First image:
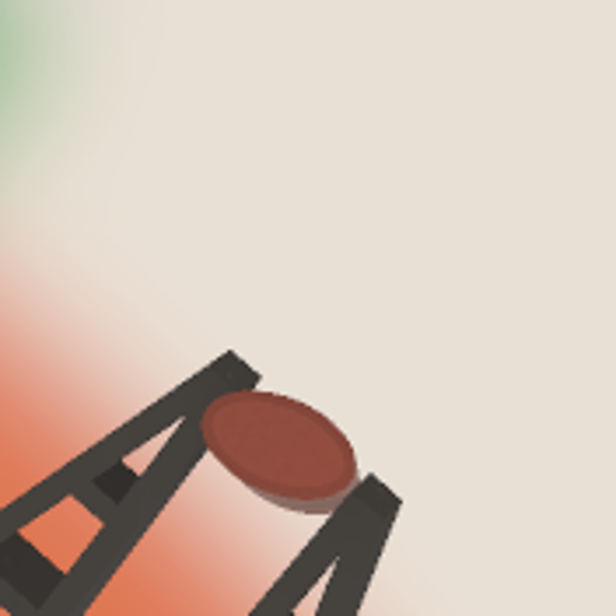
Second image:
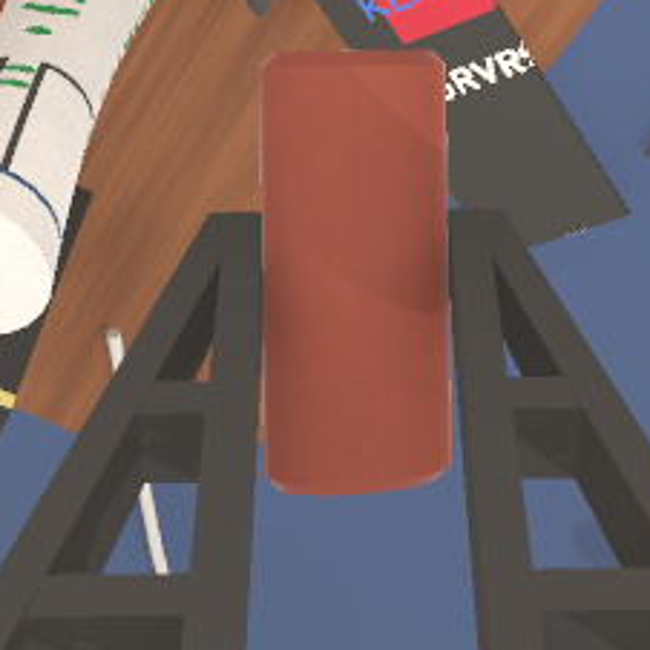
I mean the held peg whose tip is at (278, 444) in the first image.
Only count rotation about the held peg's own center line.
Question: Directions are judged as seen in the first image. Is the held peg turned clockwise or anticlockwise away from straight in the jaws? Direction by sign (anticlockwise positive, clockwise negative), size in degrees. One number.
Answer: 18
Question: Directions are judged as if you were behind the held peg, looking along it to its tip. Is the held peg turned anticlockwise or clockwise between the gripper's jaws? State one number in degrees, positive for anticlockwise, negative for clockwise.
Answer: -18
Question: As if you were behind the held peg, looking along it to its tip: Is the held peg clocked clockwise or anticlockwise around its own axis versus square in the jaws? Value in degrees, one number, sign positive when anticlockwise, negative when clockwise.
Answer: -18
